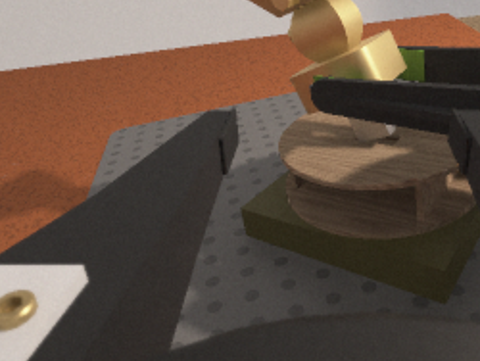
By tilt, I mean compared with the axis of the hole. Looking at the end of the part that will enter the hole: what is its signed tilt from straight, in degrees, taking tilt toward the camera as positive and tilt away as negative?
9.3°

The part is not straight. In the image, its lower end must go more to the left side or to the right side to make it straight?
left

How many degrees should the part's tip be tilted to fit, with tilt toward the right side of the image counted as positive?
-19.7°

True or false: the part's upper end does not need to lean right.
false
